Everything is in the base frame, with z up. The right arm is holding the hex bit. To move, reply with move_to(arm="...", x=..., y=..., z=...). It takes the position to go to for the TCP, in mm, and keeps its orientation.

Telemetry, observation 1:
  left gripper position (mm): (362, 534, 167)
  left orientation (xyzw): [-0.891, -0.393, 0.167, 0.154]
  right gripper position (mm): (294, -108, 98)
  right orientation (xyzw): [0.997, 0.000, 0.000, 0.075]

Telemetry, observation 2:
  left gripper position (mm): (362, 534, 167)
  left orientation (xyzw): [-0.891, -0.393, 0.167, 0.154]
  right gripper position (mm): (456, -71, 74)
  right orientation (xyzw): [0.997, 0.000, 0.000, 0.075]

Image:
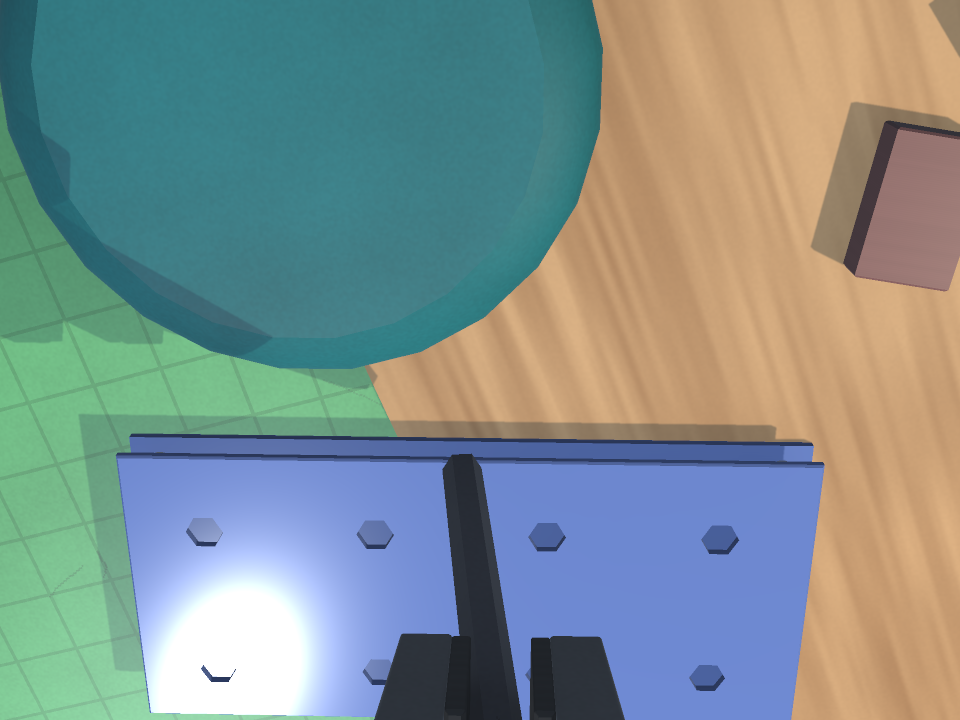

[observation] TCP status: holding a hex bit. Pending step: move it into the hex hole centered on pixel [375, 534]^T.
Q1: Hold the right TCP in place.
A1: move_to(arm="right", x=456, y=-71, z=74)
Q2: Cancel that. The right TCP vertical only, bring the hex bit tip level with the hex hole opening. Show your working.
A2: Now at (456, -71, 74)
Move by (0, 0, -11)
x: 456 + 0 = 456
y: -71 + 0 = -71
z: 74 - 11 = 63
Answer: move_to(arm="right", x=456, y=-71, z=63)
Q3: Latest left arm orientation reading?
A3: [-0.891, -0.393, 0.167, 0.154]
